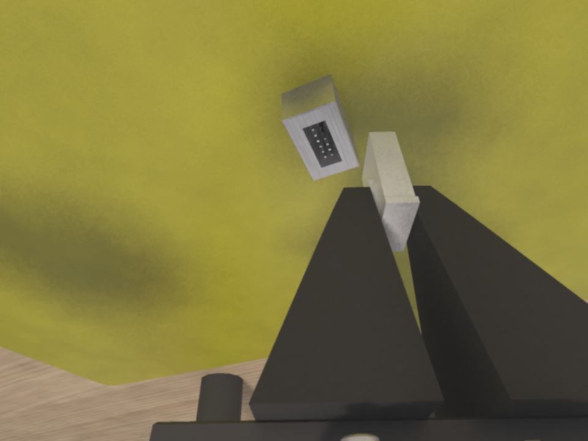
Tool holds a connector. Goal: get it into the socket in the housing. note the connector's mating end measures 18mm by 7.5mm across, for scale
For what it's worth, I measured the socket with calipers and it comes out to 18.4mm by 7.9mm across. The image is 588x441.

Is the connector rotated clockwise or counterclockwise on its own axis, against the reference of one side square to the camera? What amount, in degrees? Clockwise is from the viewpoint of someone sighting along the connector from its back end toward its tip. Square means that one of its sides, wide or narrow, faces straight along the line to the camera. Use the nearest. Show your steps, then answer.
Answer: Across its tip, its midline runs from [365, 155] to [389, 155]
Square to the camera, that would run from [365, 158] to [389, 152]
So it's rolled about 19° clockwise
Answer: Clockwise, 19 deg
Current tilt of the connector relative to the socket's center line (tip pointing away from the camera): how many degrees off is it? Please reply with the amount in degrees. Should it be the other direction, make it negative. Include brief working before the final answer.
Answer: If it were straight, the connector would be seen about 41° from end-on
It's seen about 41° from end-on
Its back end leans 41 - 41 = 0°
Answer: 0
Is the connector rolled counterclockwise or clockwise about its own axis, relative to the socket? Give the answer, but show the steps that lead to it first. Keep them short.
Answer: Across its tip, its midline runs from [365, 155] to [389, 155]
Matched to the socket, that would run from [365, 159] to [389, 151]
So it's rolled about 22° clockwise
Answer: Clockwise
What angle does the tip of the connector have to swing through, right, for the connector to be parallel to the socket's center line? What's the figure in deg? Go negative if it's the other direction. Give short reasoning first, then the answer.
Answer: Tip at [377, 155]
20 mm back along its center line: [388, 202]
If it were straight, that would be at [389, 202]
The difference has a component of 0.9 px left
At about 3.76 px/mm, that's 0.9 / 3.76 = 0.2 mm
Its back end leans asin(0.2 / 20) = 1° that way, so its tip points right
Answer: -1
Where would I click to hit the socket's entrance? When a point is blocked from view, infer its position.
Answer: [323, 145]
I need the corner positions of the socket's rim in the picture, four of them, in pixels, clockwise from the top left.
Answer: [302, 128], [325, 120], [342, 161], [321, 167]
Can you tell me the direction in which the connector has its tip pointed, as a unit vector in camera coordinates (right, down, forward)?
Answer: [-0.01, -0.75, 0.66]
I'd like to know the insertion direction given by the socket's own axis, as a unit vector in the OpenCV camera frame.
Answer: [-0.02, -0.76, 0.65]
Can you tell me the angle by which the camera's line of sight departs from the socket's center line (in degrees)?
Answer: 38 deg
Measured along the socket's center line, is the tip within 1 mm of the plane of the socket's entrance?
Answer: No
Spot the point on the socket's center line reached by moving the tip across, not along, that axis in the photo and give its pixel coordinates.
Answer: [325, 168]
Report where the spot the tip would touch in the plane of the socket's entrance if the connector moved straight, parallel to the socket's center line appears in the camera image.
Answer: [371, 132]
